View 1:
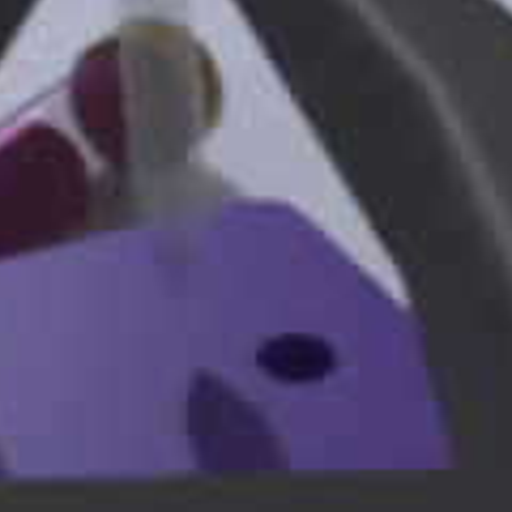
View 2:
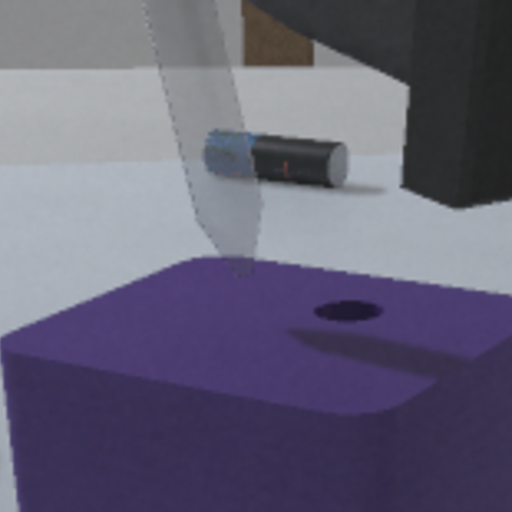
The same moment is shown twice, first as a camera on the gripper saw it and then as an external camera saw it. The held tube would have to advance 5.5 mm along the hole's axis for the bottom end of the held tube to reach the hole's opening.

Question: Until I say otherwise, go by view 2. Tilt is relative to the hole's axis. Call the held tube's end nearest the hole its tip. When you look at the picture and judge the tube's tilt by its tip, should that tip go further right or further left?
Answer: The tip should go further left.
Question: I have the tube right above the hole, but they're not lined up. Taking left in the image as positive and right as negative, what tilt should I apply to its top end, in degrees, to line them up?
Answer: -13.0°
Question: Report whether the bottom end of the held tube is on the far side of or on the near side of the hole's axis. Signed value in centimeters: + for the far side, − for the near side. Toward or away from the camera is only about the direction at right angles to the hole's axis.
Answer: -0.29
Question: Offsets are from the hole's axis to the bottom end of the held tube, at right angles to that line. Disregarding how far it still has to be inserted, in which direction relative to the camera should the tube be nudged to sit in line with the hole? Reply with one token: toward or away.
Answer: away
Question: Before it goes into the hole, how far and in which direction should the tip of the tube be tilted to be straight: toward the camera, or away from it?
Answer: 11.8° away from the camera
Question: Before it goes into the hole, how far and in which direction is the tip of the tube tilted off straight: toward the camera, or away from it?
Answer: 11.8° toward the camera
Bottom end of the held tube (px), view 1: (180, 289)
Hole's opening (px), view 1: (296, 358)
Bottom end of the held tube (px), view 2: (245, 275)
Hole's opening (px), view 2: (349, 311)
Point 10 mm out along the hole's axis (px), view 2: (349, 229)
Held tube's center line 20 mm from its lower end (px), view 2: (203, 102)
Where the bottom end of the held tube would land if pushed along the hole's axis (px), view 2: (246, 320)
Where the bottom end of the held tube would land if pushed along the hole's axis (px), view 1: (181, 333)
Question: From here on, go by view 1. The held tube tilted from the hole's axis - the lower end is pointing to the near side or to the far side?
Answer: Near side
